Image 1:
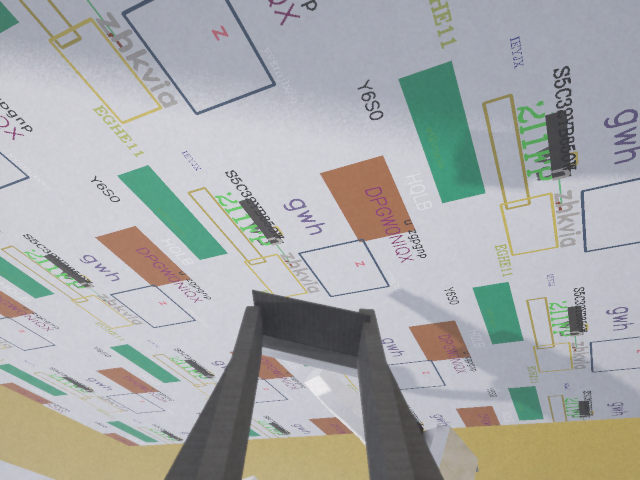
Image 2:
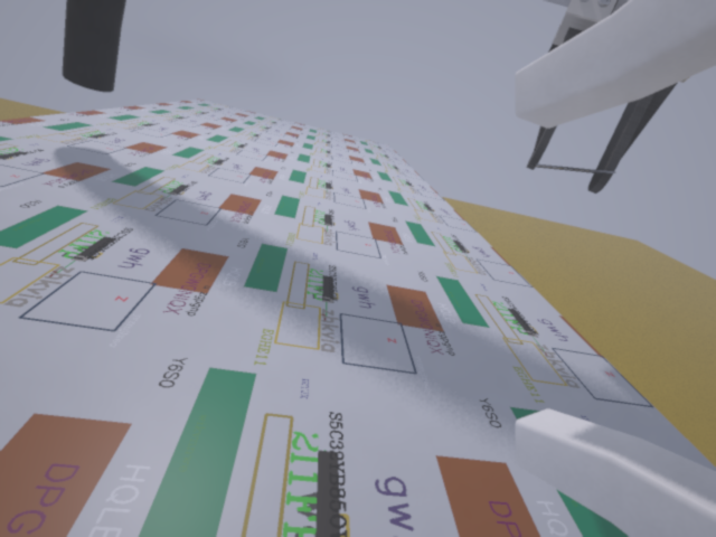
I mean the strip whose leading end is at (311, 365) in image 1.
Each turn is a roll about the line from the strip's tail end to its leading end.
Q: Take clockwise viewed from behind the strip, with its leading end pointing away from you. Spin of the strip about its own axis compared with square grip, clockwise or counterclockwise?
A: Clockwise
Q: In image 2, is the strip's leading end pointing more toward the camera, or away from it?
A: Toward
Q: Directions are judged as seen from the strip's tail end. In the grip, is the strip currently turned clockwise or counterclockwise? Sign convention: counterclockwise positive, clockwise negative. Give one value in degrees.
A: -14.6
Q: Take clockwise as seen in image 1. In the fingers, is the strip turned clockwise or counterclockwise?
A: Clockwise
